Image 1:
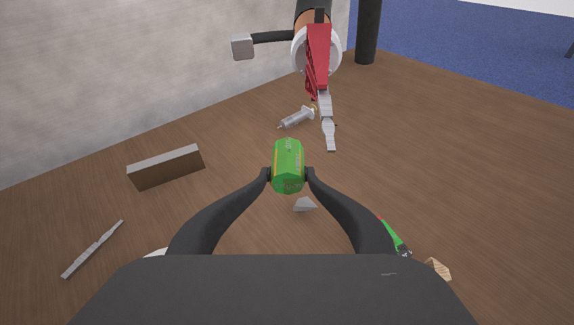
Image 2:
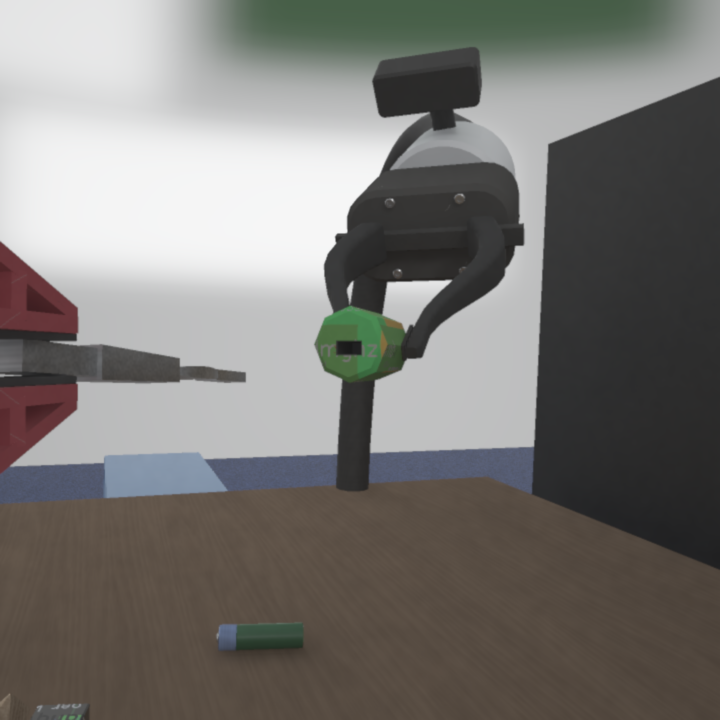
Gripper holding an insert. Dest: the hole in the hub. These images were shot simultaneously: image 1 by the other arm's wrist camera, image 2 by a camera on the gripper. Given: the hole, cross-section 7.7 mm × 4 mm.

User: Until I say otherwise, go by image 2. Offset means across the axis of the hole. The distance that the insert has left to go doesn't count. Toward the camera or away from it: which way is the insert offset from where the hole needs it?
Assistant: Away
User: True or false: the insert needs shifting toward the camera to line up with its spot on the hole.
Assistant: True
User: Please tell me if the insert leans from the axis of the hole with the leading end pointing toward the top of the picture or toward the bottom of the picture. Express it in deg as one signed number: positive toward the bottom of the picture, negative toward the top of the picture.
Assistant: +4
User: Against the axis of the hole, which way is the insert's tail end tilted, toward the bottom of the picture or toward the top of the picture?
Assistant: up
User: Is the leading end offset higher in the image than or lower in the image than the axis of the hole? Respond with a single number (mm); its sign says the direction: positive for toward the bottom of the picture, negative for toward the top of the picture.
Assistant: +8.8
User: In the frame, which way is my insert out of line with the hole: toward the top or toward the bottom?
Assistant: bottom
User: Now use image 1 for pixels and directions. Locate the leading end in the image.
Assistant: (331, 151)
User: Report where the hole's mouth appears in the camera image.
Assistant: (287, 148)
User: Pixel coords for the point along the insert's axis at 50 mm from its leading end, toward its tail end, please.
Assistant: (325, 111)
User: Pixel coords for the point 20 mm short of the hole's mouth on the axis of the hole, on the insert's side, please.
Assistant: (288, 131)
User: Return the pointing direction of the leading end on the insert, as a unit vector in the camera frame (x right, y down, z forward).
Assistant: [0.00, 0.76, -0.65]
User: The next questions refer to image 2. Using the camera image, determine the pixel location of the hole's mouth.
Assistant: (349, 348)
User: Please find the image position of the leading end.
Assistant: (236, 377)
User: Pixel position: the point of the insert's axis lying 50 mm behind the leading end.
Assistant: (139, 368)
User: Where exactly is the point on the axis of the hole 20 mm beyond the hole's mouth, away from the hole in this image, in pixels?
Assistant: (327, 346)
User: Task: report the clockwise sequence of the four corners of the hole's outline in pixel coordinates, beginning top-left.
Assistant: (337, 341), (361, 341), (361, 354), (336, 354)
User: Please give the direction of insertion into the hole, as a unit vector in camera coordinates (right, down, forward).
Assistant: [0.29, 0.01, 0.96]
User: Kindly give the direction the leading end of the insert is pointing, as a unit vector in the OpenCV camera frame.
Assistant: [0.28, 0.08, 0.96]
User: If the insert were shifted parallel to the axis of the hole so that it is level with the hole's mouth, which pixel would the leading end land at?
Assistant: (245, 377)
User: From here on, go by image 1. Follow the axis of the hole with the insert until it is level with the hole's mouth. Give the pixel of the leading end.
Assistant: (332, 156)
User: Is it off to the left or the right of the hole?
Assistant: right
